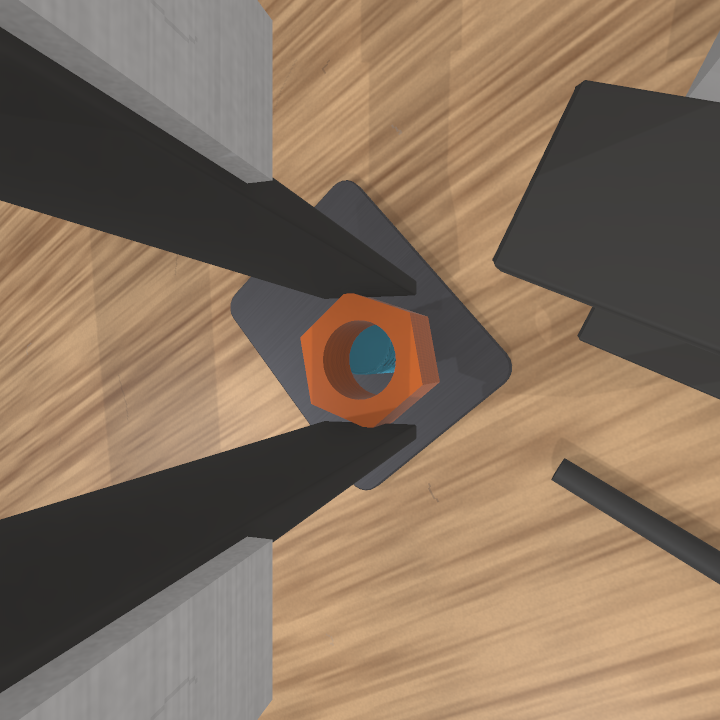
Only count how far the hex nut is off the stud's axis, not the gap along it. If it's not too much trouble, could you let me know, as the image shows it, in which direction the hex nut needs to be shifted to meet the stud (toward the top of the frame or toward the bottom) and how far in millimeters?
Toward the top of the frame, 4.0 mm
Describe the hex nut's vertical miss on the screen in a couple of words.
Too far down
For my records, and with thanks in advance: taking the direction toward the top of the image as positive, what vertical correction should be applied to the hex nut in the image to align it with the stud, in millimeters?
+4.0 mm
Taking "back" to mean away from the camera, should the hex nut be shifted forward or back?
back
